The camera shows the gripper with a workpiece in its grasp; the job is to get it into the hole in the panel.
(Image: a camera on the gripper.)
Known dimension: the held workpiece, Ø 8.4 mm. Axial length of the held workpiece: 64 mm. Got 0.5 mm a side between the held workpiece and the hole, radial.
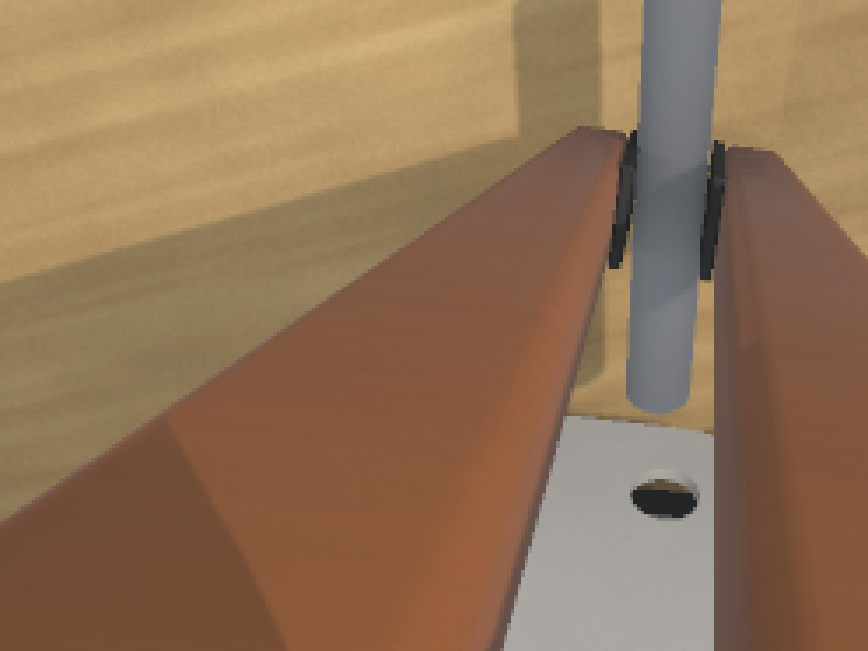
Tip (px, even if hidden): [657, 394]
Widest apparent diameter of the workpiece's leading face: 55 px
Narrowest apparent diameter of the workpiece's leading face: 39 px
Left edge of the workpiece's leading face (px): [630, 391]
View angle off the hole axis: 44.1°
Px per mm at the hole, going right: 7.4
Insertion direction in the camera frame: [-0.10, 0.85, 0.51]

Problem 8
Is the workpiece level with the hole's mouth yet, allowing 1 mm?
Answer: No
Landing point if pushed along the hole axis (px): [648, 471]
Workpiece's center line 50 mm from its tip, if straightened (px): [698, 58]

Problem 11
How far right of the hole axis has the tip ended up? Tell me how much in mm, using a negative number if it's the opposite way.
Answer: -3

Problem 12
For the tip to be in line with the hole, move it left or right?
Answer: Right

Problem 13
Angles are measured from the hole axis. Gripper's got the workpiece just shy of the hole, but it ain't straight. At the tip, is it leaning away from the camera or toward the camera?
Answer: Away

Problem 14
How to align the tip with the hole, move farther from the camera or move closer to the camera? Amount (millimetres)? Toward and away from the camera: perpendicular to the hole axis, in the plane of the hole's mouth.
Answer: Closer, 4 mm

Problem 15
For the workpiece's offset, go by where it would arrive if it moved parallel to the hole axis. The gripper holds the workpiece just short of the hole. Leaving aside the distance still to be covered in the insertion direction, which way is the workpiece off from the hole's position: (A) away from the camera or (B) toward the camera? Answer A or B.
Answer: A
